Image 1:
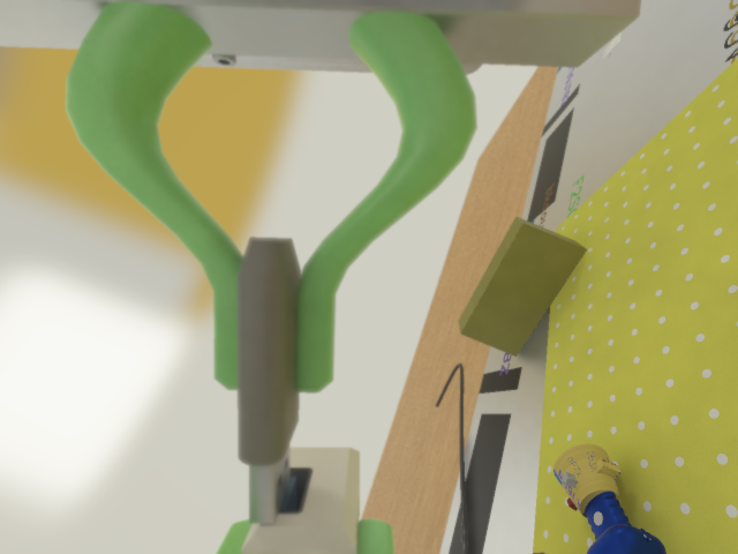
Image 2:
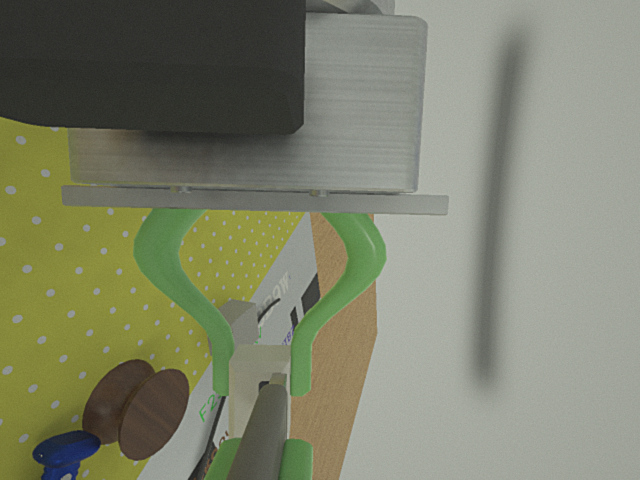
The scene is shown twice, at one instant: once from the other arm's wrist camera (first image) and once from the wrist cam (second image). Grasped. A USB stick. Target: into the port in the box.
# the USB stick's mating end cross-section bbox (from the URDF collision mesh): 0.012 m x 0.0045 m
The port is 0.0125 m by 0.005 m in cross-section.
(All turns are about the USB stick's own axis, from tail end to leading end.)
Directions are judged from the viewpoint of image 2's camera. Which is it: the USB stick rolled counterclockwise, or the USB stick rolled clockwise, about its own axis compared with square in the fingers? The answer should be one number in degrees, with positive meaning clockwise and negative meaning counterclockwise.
0
